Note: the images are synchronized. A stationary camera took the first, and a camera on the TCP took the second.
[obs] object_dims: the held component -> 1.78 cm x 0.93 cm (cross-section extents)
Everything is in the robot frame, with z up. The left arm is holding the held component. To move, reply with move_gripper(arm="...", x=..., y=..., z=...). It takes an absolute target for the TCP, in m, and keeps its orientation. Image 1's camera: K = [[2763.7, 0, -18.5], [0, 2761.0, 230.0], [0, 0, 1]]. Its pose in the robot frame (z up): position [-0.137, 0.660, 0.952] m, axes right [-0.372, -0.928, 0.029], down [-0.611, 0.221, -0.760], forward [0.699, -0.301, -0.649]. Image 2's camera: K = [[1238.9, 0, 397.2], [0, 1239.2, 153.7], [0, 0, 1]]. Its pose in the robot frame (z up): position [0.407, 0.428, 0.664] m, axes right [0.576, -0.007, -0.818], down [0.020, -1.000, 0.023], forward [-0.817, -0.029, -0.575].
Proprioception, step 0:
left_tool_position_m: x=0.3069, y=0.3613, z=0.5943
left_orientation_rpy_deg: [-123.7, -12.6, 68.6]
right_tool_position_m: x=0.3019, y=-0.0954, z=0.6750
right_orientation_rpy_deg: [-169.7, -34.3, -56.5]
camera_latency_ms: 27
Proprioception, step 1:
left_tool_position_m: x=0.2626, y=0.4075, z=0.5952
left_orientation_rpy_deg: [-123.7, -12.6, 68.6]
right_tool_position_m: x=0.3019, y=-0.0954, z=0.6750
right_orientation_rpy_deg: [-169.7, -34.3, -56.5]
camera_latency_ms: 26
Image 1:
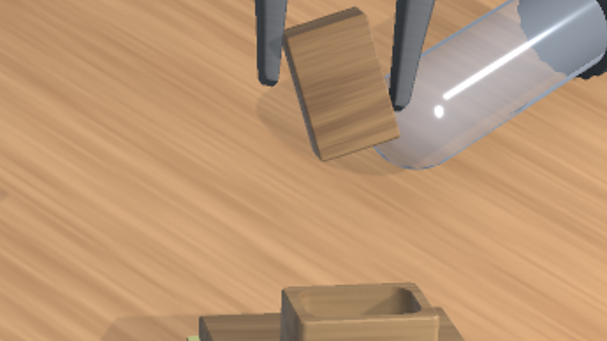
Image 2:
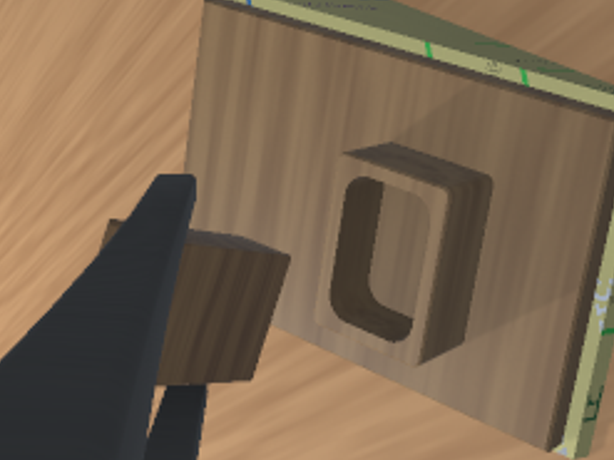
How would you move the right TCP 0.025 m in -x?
move_gripper(arm="right", x=0.2769, y=-0.0954, z=0.6750)
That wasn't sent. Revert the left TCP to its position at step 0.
move_gripper(arm="left", x=0.3069, y=0.3613, z=0.5943)
